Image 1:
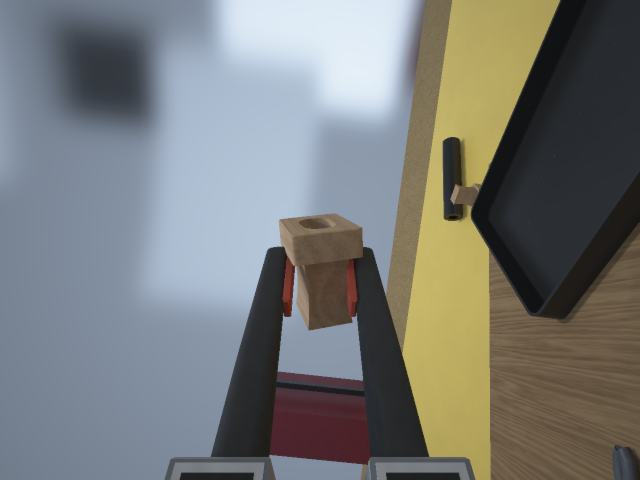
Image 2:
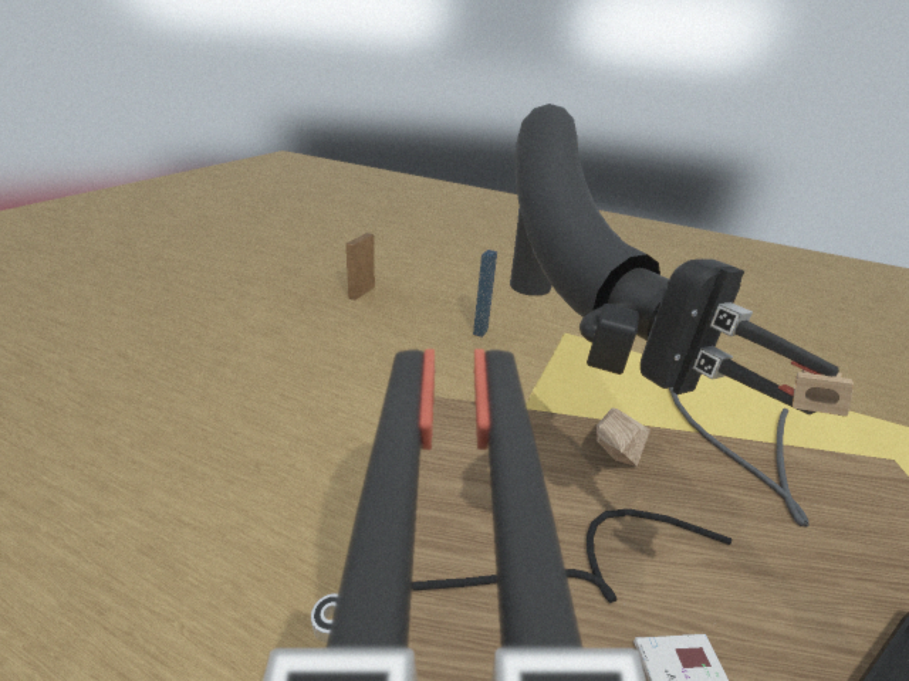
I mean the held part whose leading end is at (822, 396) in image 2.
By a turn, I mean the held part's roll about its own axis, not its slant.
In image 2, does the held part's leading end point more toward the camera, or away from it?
toward
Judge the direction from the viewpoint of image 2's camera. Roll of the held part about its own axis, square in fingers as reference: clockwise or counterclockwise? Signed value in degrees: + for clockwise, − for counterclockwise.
-14
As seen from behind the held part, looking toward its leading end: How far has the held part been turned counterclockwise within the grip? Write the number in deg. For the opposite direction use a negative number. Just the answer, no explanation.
-14
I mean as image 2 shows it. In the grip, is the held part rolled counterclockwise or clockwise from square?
counterclockwise
